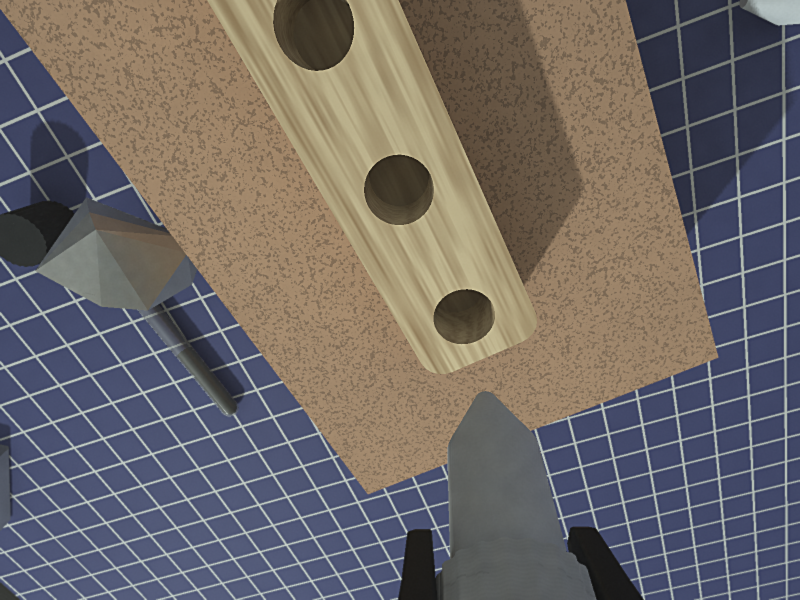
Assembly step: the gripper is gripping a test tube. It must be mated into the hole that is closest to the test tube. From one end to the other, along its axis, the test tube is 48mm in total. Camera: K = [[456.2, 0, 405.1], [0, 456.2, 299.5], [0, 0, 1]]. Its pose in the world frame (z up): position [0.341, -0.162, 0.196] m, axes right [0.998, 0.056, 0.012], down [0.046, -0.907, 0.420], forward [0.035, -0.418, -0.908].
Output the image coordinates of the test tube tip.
(485, 398)
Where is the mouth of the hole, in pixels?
(464, 317)
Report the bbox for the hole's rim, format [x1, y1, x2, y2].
[433, 289, 495, 344]
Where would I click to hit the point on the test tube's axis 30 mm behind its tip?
(502, 524)
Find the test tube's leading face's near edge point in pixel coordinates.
(483, 391)
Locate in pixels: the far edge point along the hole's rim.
(471, 343)
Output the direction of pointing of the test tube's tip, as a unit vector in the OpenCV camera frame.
[0.06, -0.46, 0.88]
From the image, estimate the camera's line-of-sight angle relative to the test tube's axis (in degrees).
40°
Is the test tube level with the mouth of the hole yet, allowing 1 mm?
No
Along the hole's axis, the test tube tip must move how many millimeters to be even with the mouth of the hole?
36 mm
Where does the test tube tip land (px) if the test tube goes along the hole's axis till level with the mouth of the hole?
(463, 321)
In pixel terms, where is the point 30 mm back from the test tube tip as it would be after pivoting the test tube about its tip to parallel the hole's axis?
(518, 518)
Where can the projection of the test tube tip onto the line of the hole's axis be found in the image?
(485, 393)
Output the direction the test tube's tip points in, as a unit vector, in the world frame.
[0.07, 0.05, -1.00]
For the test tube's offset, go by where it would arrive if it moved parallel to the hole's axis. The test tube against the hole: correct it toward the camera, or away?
toward the camera
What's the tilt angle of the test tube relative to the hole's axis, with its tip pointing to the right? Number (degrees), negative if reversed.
5
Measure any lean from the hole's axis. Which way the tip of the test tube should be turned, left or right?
It should be turned to the left.
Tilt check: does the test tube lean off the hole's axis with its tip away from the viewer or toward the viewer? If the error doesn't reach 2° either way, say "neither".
neither
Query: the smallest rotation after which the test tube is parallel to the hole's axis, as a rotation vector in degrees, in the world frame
[-3, 4, 0]
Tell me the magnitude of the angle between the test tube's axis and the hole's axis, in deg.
5°
